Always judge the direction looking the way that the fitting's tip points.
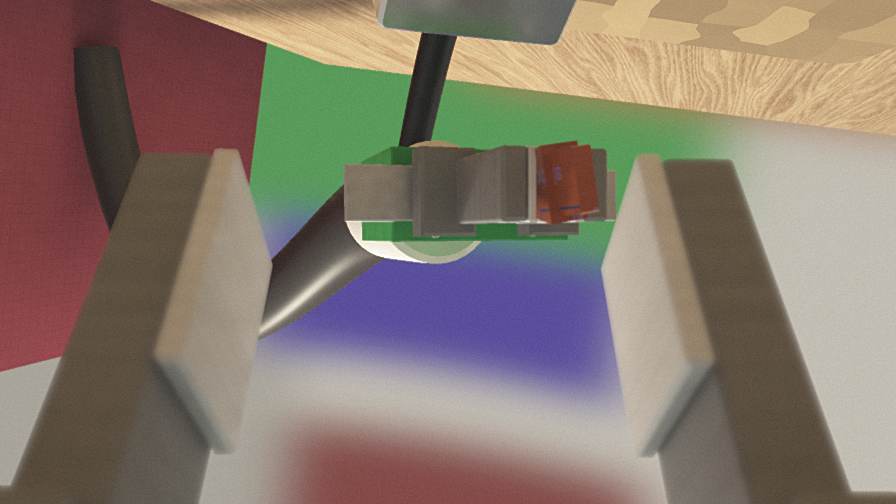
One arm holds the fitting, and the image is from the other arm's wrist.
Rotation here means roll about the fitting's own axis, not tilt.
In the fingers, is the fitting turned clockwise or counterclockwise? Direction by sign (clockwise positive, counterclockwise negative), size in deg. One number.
+9
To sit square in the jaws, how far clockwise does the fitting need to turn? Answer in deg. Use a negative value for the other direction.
-9
